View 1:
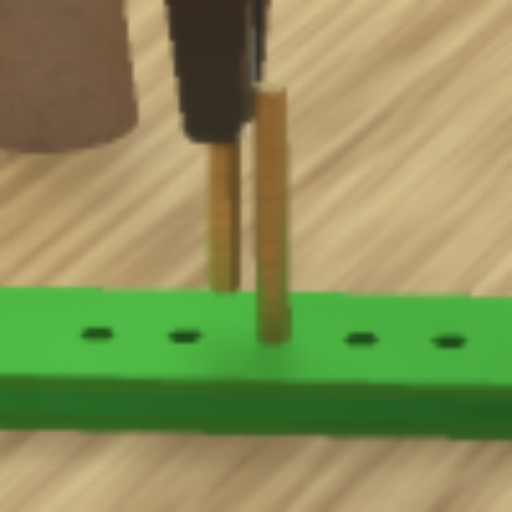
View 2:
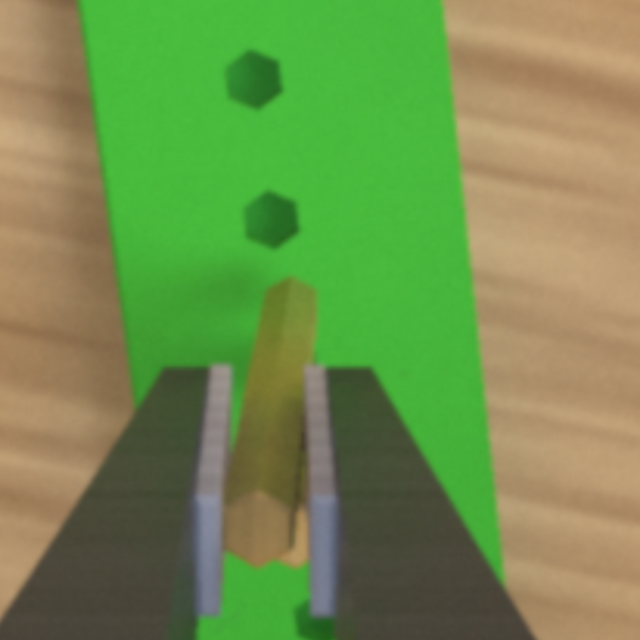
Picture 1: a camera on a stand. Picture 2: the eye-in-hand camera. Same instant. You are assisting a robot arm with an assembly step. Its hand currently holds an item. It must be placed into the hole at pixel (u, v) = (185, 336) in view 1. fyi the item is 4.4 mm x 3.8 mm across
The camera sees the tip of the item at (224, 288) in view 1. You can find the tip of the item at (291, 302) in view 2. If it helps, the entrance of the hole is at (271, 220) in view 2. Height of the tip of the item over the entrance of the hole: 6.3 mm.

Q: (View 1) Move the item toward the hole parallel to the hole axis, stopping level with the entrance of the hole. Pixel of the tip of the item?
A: (225, 334)

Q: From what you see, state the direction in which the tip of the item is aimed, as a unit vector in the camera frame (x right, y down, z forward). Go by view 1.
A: [-0.04, 0.90, 0.44]

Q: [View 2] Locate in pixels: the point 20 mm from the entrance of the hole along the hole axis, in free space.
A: (270, 290)

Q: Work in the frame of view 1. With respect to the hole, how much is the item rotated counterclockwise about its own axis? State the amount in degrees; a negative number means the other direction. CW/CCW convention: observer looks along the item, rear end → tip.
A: -7

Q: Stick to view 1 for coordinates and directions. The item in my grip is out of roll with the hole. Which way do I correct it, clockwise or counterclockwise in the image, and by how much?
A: Counterclockwise, by 7°.

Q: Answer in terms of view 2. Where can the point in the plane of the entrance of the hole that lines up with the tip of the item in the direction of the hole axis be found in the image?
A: (290, 280)

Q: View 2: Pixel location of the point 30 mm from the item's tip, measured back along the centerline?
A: (267, 462)

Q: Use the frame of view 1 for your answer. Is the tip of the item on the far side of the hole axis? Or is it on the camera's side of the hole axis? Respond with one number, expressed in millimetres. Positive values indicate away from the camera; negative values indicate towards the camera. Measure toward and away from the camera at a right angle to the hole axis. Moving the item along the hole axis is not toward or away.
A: 0

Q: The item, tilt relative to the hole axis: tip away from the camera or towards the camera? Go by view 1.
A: Away

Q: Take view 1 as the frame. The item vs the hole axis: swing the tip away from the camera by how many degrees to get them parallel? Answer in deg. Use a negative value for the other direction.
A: -3

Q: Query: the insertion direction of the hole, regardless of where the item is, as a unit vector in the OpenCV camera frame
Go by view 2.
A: [0.00, -0.16, 0.99]

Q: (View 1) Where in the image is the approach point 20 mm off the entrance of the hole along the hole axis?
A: (181, 188)
